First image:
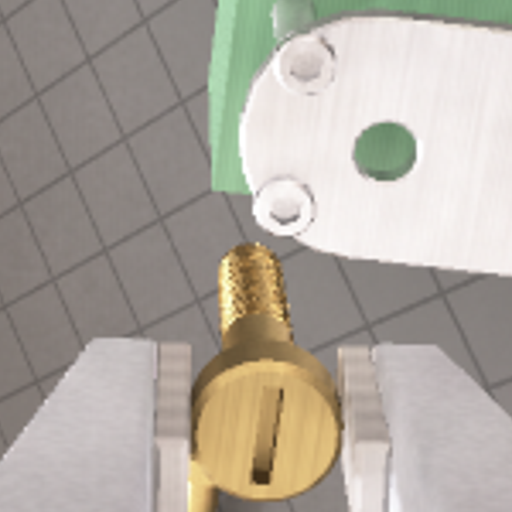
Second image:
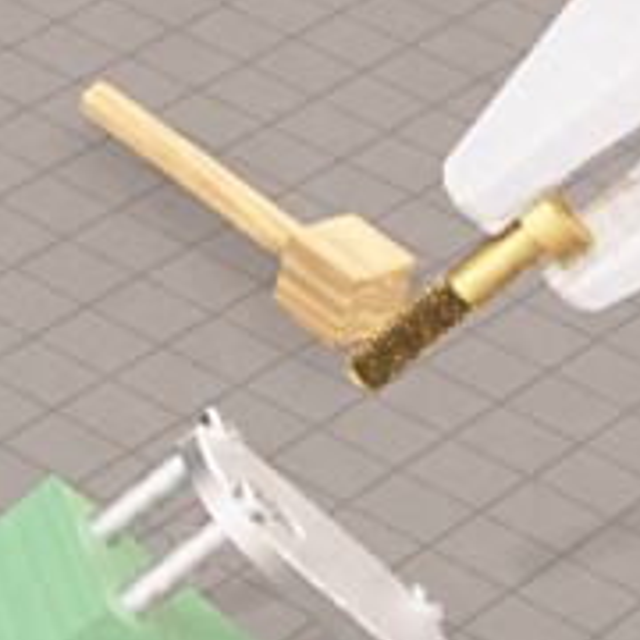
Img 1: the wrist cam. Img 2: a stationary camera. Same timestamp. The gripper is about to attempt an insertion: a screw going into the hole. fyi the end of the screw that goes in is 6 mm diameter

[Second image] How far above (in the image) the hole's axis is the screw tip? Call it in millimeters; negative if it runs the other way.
8
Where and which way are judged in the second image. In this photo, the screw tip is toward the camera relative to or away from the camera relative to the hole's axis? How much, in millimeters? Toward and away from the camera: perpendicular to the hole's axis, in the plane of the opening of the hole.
13 mm toward
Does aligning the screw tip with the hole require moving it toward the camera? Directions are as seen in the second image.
No
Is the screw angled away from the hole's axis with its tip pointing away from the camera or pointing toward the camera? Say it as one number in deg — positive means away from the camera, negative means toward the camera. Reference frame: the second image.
-1.4
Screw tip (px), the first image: (249, 272)
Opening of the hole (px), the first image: (387, 153)
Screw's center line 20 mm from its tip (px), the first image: (259, 366)
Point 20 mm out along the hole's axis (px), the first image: (411, 226)
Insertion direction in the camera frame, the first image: [0.04, -0.28, 0.96]
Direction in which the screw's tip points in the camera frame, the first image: [0.03, -0.26, 0.97]
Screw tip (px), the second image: (357, 377)
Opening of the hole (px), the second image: (284, 518)
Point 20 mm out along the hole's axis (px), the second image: (410, 417)
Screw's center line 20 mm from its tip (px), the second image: (487, 269)
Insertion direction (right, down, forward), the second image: [-0.68, 0.63, 0.36]
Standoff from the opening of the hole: 21 mm
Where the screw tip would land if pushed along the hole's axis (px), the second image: (225, 484)
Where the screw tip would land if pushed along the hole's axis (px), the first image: (243, 191)
